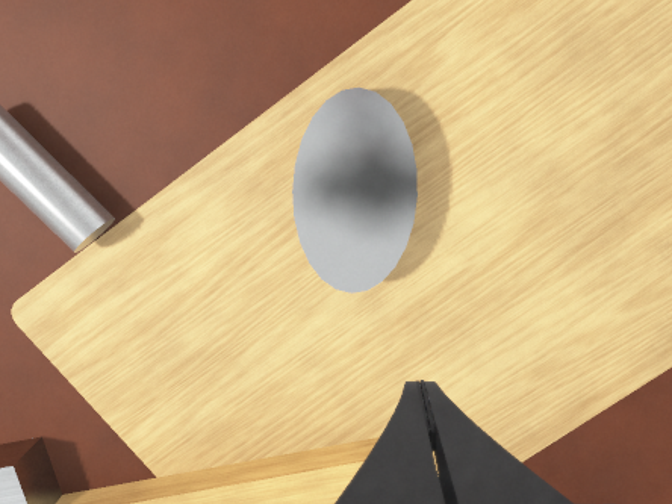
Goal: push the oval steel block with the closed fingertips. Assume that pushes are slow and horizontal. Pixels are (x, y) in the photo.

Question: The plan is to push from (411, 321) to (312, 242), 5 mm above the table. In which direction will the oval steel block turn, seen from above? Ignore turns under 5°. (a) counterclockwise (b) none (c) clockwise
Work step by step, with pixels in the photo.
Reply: In the photo, it goes mostly left.
The center of mass is at (355, 190).
The push's line passes below the center of mass.
Pushing left, below the center of mass, turns it clockwise.
Answer: c
